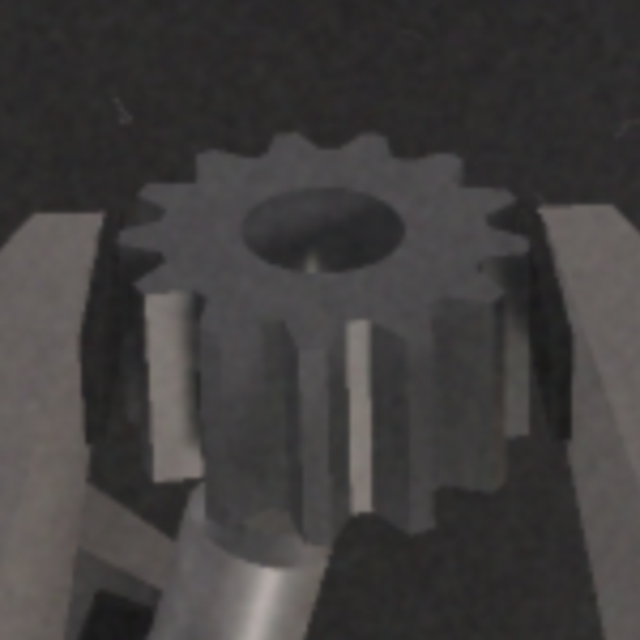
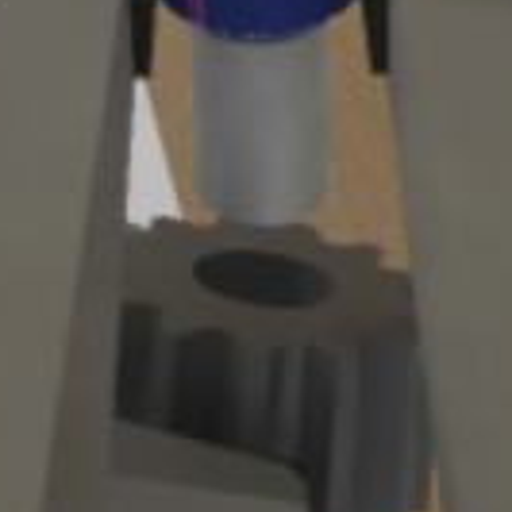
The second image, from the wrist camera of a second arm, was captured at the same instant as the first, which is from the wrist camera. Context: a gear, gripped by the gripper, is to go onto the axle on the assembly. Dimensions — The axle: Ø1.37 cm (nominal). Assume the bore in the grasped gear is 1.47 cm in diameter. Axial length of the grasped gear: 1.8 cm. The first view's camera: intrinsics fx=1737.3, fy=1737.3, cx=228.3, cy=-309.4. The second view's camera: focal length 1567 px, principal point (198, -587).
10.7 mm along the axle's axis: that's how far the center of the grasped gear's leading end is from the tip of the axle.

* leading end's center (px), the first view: (327, 405)
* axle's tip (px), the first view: (265, 501)
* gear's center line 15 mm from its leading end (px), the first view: (323, 257)
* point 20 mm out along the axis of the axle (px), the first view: (324, 302)
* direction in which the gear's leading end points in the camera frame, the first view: [0.04, 0.97, 0.22]
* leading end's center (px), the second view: (263, 277)
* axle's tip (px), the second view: (263, 199)
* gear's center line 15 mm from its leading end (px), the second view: (248, 437)
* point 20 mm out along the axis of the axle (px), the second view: (268, 381)
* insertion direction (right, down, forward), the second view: [-0.03, -0.99, -0.14]
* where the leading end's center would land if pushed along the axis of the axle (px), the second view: (261, 181)
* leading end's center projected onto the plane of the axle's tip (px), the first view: (295, 511)

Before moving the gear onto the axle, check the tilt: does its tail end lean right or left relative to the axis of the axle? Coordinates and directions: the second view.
left

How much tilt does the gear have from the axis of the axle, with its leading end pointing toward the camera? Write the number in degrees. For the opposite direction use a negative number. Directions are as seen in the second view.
-17

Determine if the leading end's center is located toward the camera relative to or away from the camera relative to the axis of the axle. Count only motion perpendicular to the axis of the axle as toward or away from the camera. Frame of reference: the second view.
away

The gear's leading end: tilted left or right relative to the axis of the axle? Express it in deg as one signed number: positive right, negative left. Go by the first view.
16

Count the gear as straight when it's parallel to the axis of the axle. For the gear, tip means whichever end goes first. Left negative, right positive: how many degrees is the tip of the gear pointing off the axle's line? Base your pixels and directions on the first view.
16°

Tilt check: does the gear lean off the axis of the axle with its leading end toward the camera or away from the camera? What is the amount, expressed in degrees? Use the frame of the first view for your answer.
away, 10°

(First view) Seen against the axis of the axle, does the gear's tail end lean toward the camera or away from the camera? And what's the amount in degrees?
toward, 10°
